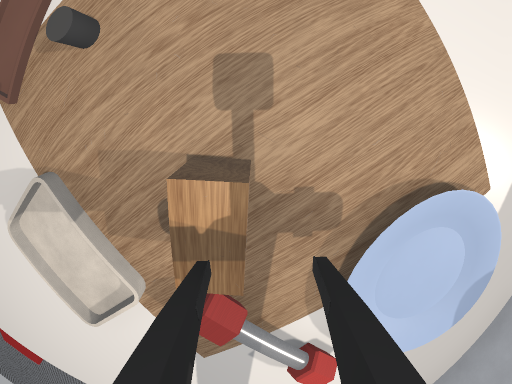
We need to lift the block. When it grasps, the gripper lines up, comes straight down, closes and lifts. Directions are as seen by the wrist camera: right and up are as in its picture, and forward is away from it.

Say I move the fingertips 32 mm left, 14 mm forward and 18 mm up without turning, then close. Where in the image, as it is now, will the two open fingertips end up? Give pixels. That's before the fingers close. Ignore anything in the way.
(166, 231) and (258, 230)

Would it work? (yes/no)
yes

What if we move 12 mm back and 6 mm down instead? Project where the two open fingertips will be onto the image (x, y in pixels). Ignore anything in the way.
(207, 282) and (316, 278)

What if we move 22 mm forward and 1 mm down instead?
(216, 259) and (305, 256)

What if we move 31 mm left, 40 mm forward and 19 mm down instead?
(180, 274) and (258, 274)

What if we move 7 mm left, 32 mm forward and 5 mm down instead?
(208, 261) and (293, 258)

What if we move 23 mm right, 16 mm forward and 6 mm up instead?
(249, 251) and (340, 246)

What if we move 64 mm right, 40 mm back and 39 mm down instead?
(331, 358) and (431, 336)

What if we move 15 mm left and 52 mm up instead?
(184, 177) and (288, 173)

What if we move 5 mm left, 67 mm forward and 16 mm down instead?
(219, 263) and (289, 261)
